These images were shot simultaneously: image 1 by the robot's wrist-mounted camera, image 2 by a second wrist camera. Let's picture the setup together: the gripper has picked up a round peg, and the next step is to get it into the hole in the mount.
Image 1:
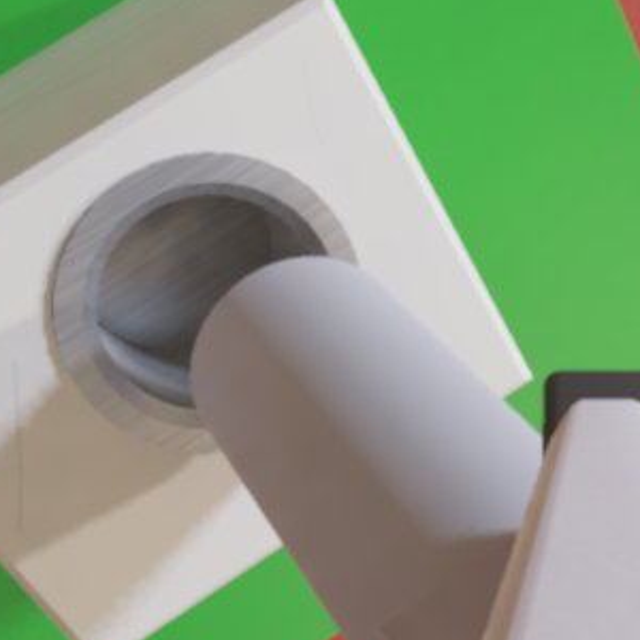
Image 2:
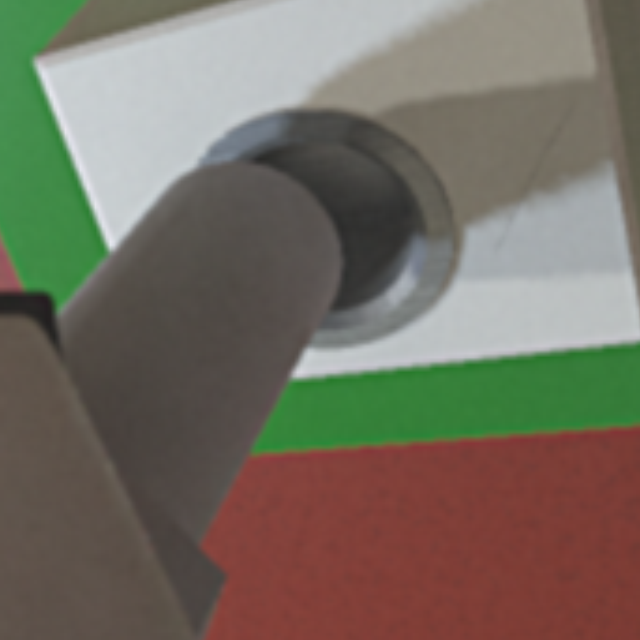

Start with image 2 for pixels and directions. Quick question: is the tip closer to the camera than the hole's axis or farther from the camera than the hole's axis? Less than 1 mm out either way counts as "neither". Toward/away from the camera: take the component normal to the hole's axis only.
closer

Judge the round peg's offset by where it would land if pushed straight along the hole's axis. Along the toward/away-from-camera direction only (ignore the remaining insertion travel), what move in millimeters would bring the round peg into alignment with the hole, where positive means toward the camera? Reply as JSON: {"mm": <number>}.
{"mm": -2}

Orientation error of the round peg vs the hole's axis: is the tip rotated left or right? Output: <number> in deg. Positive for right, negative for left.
4

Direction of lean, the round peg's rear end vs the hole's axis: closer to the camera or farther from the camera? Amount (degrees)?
closer, 4°

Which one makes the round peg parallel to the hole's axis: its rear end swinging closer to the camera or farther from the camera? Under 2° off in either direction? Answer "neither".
farther
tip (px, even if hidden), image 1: [299, 361]
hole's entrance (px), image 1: [215, 310]
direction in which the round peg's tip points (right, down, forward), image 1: [-0.46, -0.49, 0.74]
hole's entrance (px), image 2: [310, 237]
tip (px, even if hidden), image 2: [242, 252]
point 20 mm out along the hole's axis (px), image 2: [276, 312]
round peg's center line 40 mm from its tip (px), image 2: [139, 401]
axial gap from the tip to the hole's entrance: 13 mm
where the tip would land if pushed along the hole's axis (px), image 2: [265, 206]
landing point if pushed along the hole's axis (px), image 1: [272, 327]

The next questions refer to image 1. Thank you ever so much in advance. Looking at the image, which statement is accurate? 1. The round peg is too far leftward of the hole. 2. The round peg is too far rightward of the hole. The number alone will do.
2

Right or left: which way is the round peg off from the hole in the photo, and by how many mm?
Right, 7 mm
